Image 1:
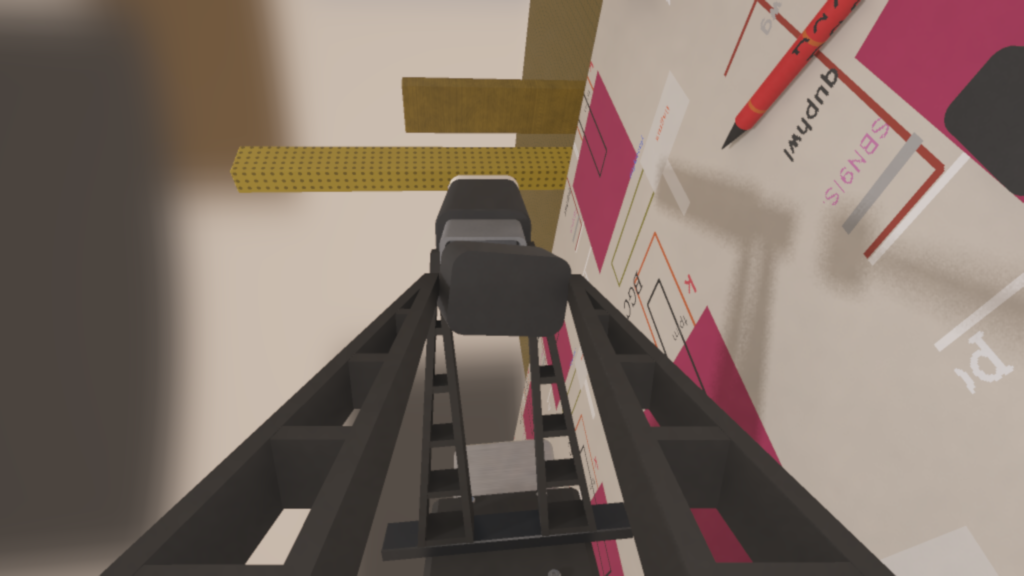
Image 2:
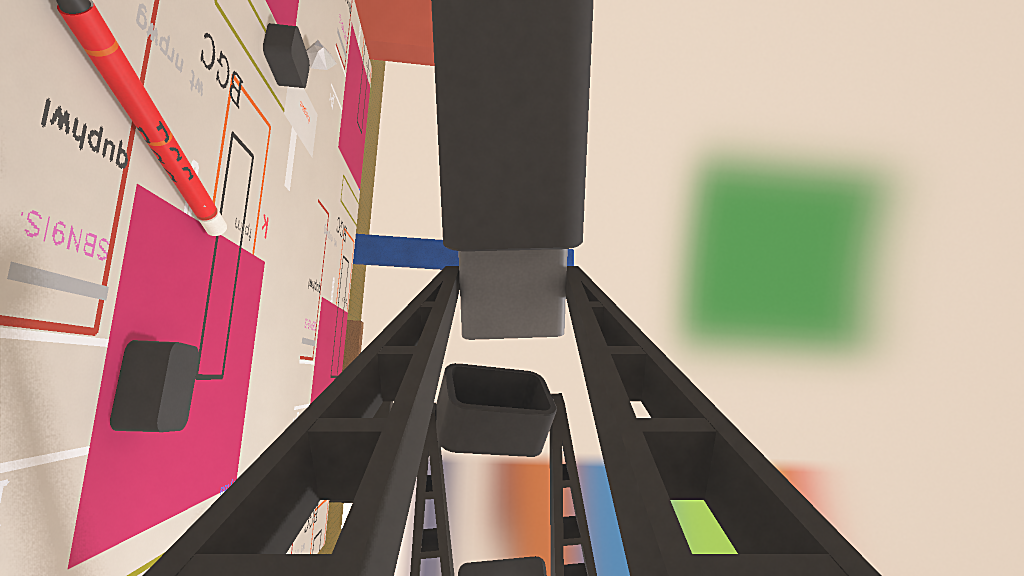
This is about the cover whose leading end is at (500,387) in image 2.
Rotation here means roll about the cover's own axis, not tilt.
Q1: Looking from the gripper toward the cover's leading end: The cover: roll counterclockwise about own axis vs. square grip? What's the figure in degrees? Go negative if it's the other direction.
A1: -7
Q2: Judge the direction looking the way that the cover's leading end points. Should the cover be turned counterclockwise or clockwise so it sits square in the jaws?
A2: counterclockwise
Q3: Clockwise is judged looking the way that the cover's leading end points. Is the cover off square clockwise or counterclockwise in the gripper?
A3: clockwise
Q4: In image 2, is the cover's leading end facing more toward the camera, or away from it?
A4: toward
